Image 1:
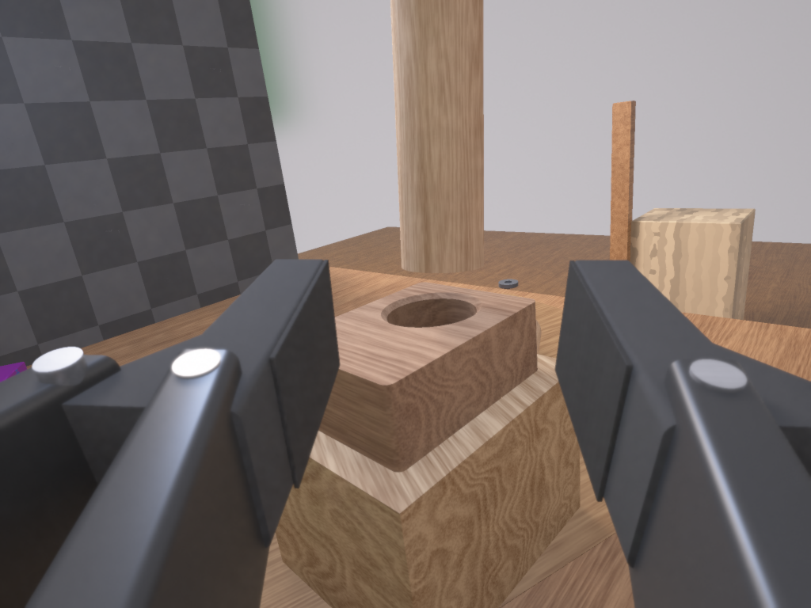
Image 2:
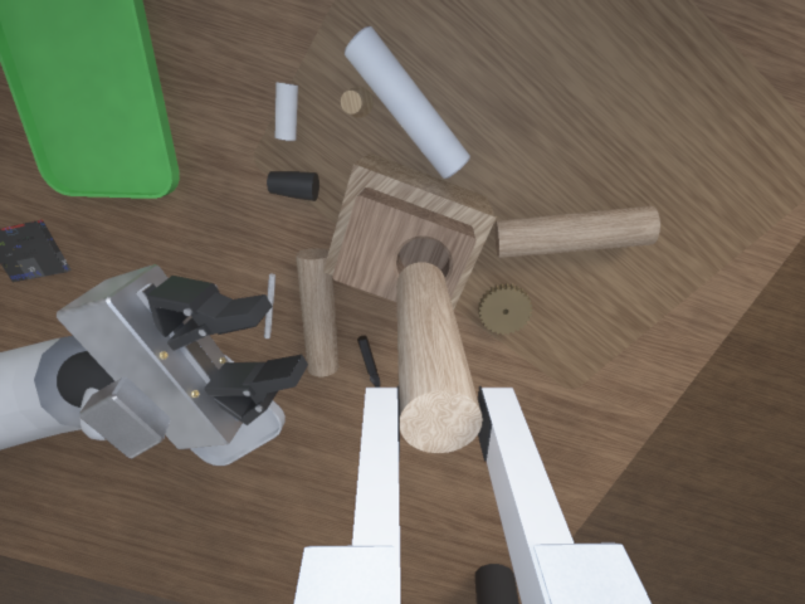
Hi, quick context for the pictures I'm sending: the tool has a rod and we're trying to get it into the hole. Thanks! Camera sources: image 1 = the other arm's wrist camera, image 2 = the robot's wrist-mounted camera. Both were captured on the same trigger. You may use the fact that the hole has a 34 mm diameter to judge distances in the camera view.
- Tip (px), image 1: x=442, y=265
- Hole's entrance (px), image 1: x=430, y=308
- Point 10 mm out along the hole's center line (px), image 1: x=428, y=283
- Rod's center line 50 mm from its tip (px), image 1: x=439, y=118
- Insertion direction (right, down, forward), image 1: [0.12, 0.94, 0.32]
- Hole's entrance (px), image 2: x=422, y=265
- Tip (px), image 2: x=421, y=285
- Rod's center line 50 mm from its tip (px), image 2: x=427, y=328
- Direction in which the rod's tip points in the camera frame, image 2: [-0.02, -0.46, 0.89]
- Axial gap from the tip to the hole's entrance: 16.7 mm
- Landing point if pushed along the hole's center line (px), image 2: x=422, y=274
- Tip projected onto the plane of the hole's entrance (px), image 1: x=446, y=309

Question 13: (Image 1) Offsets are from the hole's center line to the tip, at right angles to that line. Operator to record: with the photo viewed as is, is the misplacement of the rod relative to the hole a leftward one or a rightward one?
Rightward

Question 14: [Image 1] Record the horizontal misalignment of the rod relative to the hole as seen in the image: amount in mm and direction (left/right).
5.8 mm right

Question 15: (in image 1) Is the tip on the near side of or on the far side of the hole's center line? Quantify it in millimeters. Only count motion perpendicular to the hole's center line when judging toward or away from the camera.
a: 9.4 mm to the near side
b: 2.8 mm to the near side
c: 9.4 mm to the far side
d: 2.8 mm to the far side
b

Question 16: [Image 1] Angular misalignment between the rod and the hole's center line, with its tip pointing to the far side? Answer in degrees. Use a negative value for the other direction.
-5

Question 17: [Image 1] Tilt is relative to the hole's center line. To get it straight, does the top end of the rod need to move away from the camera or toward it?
Toward

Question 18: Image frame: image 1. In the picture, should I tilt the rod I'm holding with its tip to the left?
No
